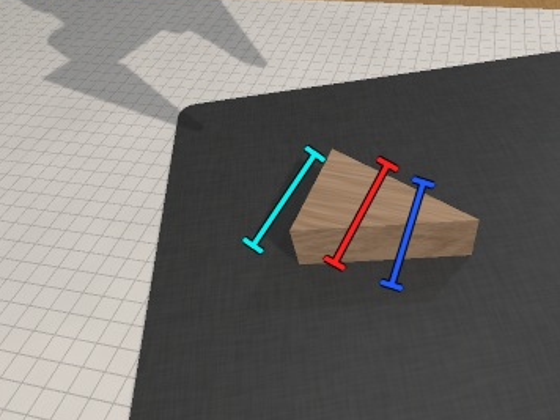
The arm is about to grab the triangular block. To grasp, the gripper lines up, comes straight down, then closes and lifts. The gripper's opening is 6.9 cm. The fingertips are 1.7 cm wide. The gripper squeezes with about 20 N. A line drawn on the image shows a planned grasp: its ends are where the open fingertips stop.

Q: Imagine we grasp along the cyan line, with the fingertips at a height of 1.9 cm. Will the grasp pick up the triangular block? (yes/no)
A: no
